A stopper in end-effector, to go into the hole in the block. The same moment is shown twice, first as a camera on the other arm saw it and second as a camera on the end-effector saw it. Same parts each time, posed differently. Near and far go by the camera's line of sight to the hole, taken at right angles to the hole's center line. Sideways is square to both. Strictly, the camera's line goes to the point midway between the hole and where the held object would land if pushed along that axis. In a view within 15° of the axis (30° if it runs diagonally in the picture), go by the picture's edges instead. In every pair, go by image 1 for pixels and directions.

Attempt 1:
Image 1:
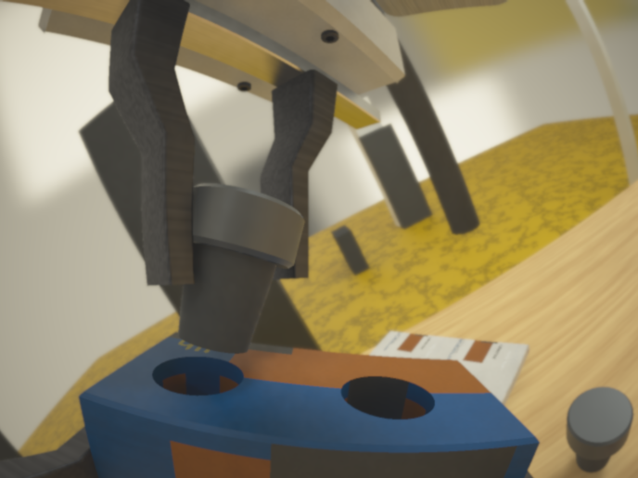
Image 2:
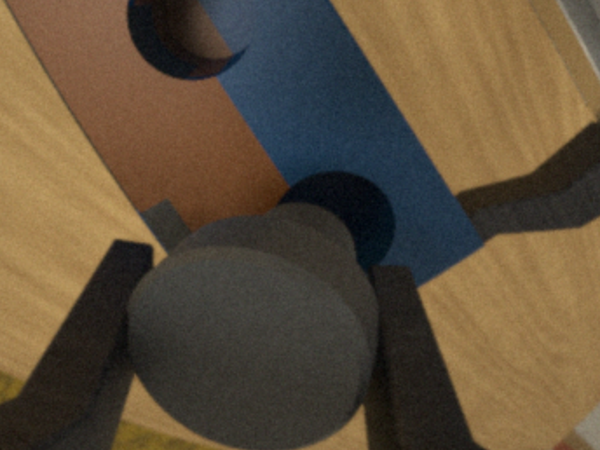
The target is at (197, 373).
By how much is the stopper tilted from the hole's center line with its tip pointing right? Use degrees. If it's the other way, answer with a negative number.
-11

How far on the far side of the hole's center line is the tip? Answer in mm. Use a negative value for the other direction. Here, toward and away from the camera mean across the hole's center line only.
+4.0
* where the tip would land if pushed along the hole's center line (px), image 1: (212, 366)
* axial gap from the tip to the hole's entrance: 5.8 mm

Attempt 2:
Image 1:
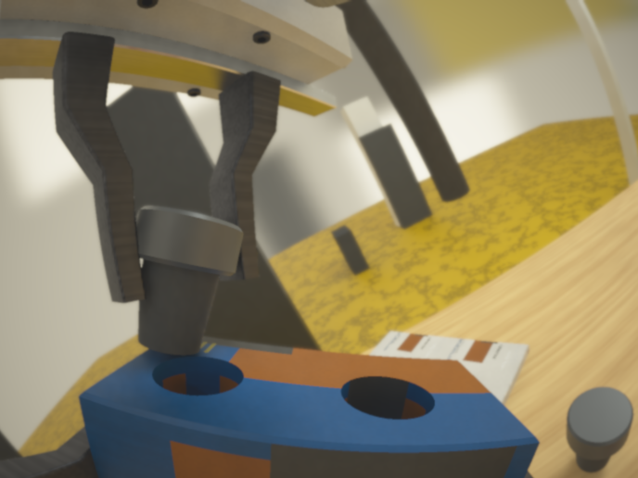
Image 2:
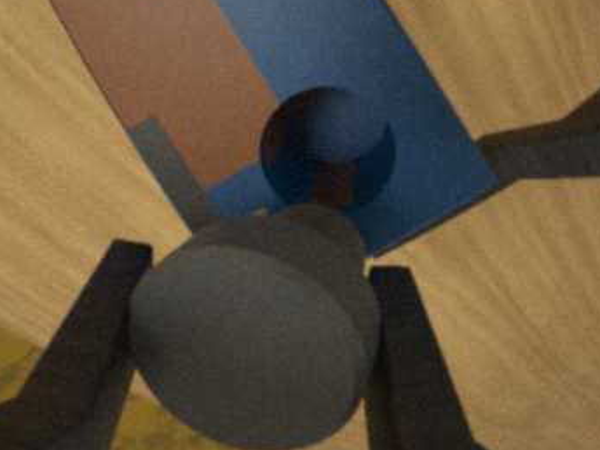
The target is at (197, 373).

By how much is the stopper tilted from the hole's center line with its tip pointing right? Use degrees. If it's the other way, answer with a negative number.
-9

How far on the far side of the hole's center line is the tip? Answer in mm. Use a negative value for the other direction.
+13.8
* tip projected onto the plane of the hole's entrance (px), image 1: (169, 350)
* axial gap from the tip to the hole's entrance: 1.5 mm

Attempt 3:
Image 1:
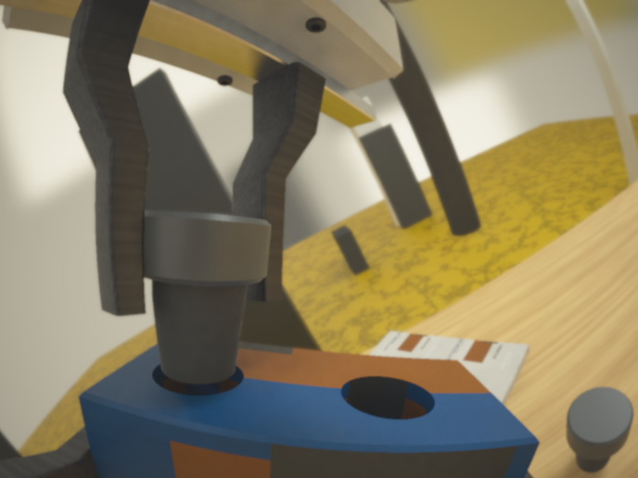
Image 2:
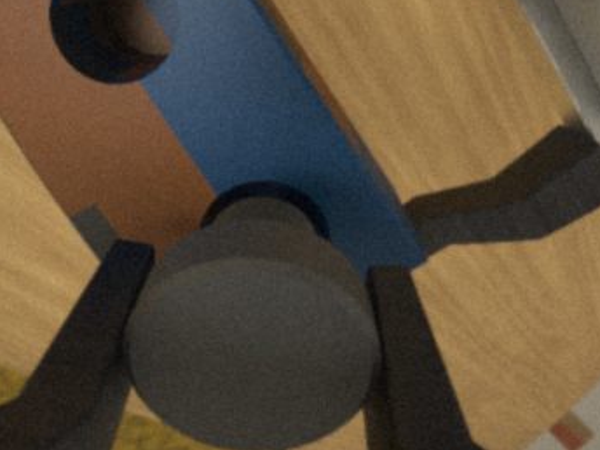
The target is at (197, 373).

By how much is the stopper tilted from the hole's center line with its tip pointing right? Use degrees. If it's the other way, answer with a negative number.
0

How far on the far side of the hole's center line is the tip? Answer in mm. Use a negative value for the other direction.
+0.3
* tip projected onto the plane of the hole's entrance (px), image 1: (198, 373)
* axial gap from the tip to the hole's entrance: 1.4 mm

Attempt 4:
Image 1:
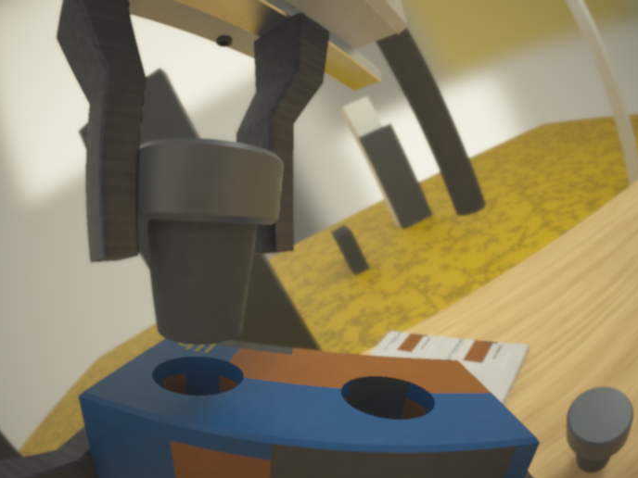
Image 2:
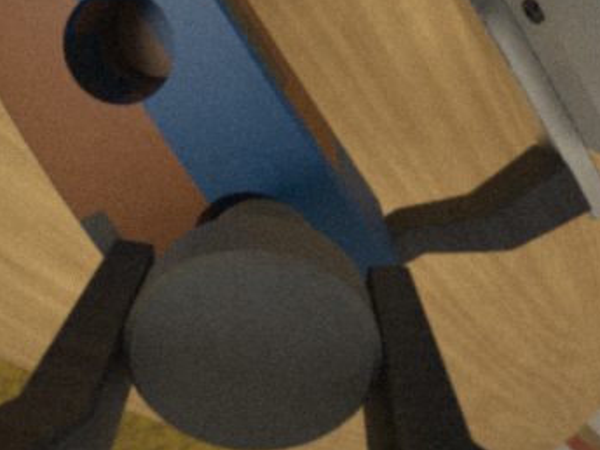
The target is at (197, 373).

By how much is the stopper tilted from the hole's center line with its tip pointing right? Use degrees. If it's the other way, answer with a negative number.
+1

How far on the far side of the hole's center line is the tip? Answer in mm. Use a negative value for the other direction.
-5.8
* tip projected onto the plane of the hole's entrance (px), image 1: (200, 386)
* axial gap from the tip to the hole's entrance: 11.9 mm

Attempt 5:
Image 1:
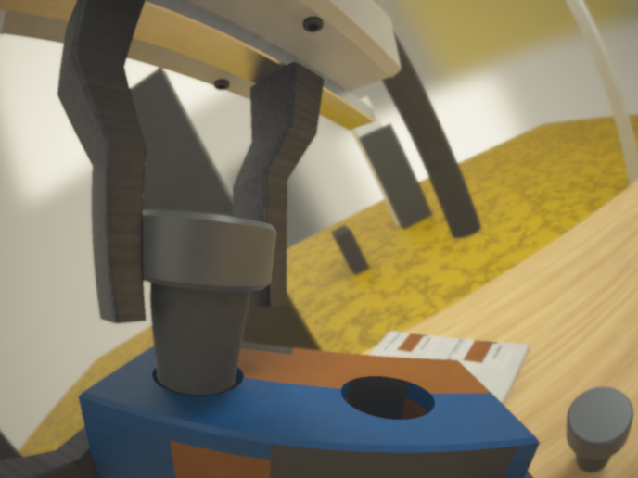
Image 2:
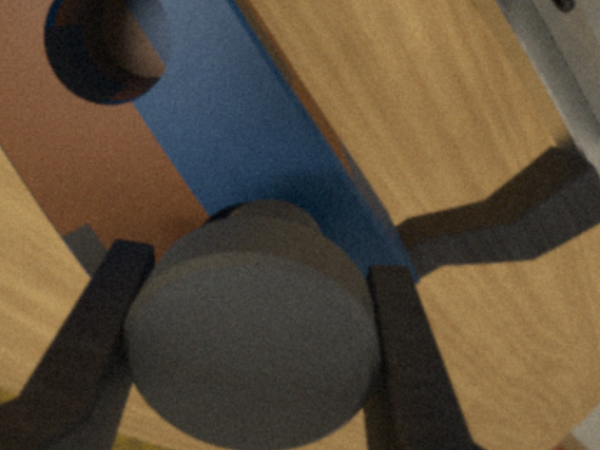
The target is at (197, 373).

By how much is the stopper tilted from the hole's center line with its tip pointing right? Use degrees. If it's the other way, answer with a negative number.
-2

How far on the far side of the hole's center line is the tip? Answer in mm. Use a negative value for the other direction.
-3.3
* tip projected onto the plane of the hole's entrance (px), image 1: (196, 380)
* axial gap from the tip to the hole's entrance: 0.8 mm
